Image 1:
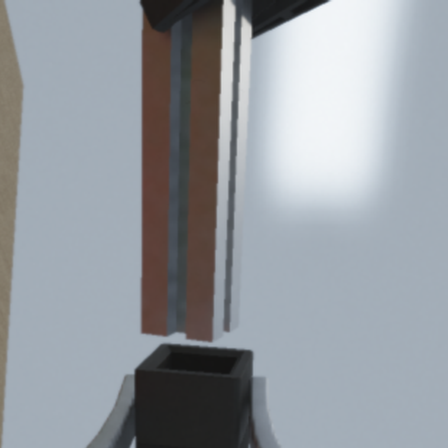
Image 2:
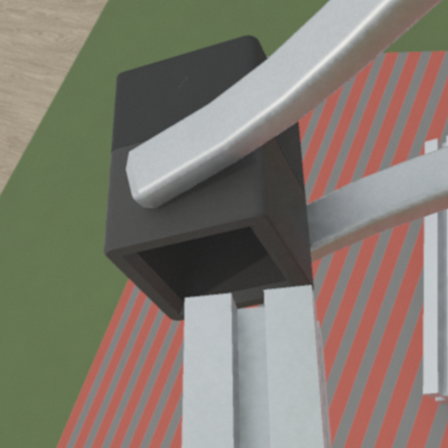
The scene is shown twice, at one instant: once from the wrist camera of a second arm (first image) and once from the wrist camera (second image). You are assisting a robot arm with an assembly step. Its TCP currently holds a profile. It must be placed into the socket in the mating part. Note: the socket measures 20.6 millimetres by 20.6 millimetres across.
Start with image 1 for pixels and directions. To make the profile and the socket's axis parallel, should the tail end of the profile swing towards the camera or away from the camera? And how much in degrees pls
towards, 1 degree

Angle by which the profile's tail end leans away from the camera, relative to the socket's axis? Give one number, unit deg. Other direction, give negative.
1

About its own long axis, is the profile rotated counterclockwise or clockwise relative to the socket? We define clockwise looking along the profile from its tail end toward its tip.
clockwise

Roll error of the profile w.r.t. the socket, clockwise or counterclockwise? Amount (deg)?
clockwise, 11 degrees

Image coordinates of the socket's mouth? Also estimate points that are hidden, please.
(197, 359)

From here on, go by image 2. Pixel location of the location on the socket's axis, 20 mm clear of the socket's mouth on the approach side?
(215, 381)

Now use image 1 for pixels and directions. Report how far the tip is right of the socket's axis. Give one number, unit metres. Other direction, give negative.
-0.002

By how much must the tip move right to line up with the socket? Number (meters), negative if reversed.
0.002

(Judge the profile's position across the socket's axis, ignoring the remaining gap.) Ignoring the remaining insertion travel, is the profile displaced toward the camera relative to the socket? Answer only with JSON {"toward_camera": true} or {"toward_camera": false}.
{"toward_camera": true}

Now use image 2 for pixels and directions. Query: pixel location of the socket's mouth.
(213, 273)

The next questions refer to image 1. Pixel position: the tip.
(191, 330)

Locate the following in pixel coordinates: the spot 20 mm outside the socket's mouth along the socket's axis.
(199, 290)

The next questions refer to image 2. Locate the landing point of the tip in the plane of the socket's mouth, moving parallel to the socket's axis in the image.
(254, 266)

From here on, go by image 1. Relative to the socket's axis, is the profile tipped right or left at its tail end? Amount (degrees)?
0 degrees

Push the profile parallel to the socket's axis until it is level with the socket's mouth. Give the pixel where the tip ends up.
(190, 366)

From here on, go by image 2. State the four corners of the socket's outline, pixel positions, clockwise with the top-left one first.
(134, 258), (248, 232), (287, 288), (183, 309)

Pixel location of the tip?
(257, 319)

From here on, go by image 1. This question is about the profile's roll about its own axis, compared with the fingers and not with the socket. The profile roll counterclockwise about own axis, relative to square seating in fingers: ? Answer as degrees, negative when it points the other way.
8

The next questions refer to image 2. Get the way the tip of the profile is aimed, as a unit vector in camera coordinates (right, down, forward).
[-0.03, -0.83, 0.55]

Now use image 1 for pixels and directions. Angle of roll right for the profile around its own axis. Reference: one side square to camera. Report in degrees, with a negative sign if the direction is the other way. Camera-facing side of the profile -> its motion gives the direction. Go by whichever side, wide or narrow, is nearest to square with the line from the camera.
-23

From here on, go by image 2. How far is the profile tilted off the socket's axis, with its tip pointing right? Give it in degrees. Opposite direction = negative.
1
